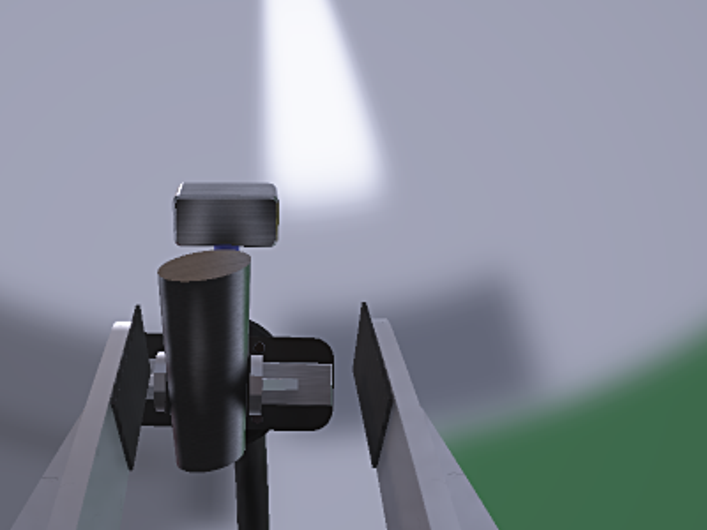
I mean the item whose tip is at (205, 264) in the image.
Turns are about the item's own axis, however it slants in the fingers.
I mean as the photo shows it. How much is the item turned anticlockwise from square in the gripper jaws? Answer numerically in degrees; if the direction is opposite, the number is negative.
22
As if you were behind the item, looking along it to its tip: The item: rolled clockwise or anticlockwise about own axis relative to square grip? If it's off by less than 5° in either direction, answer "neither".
clockwise
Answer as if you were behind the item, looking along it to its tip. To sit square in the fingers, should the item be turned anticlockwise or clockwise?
anticlockwise
